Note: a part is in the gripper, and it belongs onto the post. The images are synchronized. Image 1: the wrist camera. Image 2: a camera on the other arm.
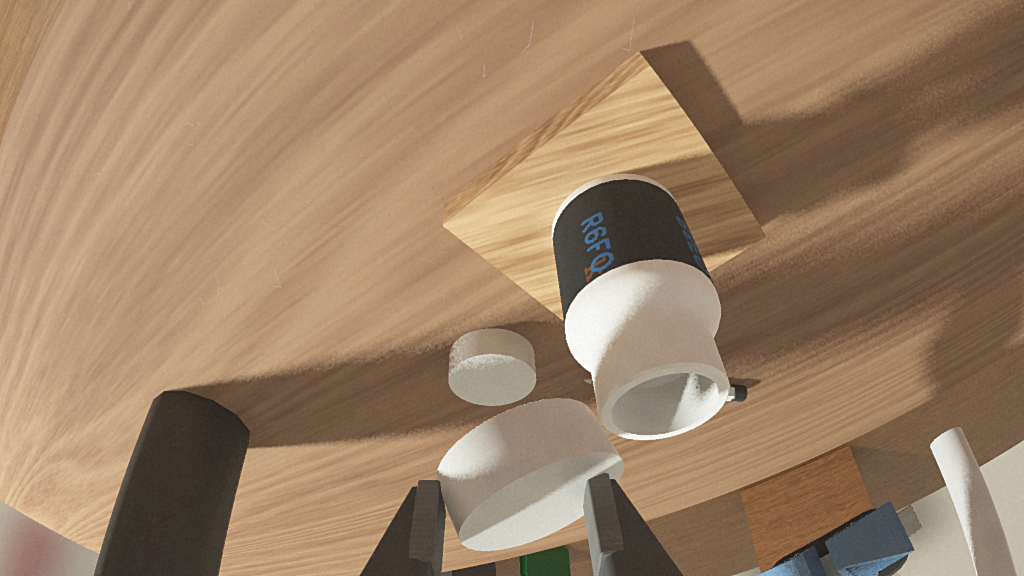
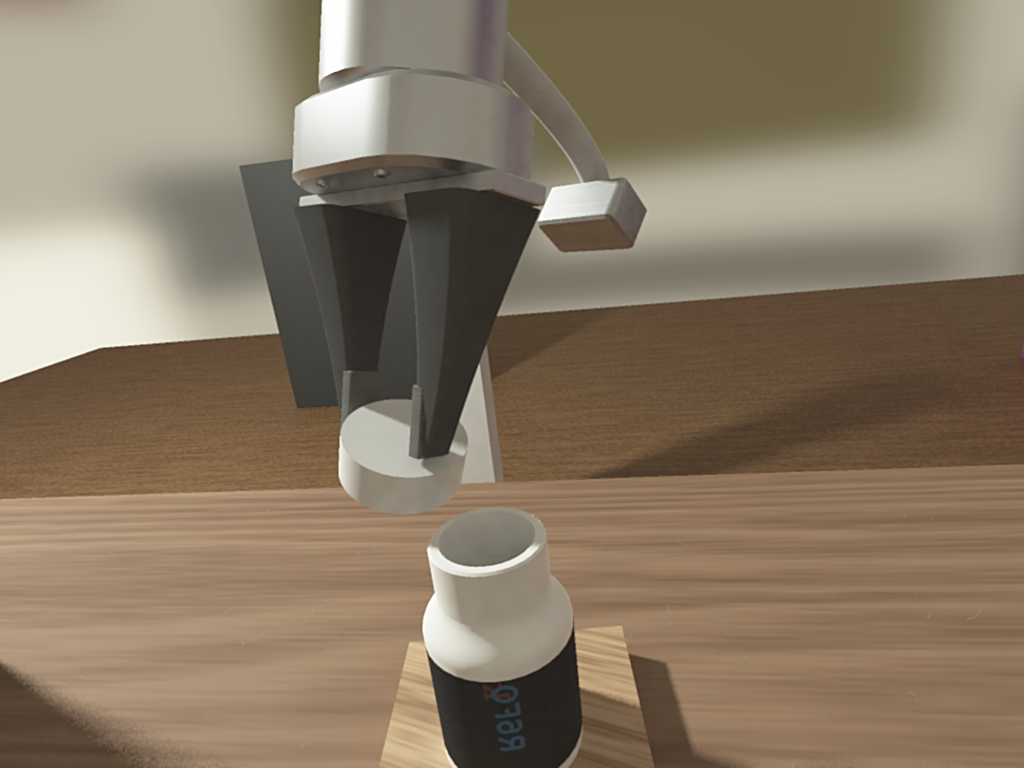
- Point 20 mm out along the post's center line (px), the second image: [479, 482]
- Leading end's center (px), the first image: [517, 453]
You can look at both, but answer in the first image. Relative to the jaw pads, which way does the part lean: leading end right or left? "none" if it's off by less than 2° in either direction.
Left
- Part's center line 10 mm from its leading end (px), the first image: [533, 484]
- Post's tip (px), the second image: [486, 537]
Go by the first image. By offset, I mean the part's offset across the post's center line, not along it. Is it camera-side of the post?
Yes.
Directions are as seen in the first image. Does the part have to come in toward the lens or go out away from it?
out
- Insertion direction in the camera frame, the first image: [-0.03, -0.69, 0.72]
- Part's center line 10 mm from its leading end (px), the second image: [404, 450]
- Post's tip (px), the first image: [665, 406]
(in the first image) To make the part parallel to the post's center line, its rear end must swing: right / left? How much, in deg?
Left, 21°
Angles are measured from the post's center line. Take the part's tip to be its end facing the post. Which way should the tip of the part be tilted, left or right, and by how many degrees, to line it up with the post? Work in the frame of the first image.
Right, 21 degrees
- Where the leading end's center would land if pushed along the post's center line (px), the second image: [407, 500]
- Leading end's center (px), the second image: [401, 471]
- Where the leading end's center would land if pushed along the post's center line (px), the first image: [515, 414]
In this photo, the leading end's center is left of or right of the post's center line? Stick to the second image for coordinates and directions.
Left
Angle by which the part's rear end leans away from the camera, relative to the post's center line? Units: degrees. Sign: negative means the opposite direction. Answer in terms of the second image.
-16
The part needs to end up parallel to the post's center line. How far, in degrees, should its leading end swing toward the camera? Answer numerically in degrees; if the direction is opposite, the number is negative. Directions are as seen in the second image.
+16
